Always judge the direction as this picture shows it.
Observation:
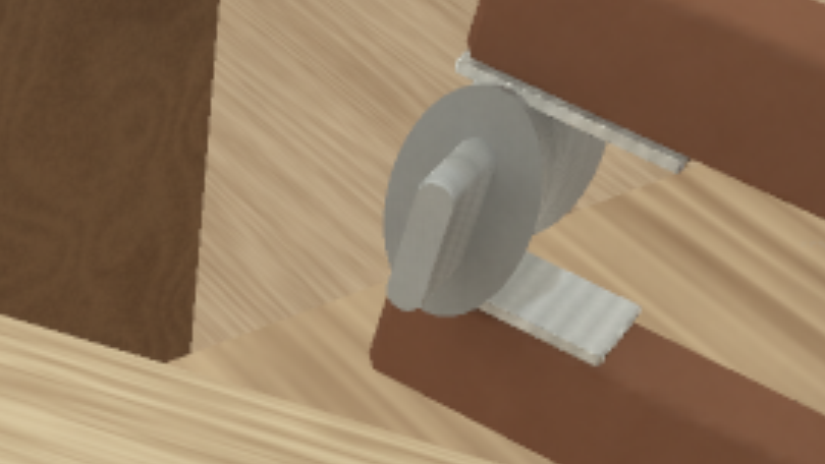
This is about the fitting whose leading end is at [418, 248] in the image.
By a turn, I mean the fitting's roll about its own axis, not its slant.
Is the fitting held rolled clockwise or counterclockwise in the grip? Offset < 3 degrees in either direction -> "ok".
ok
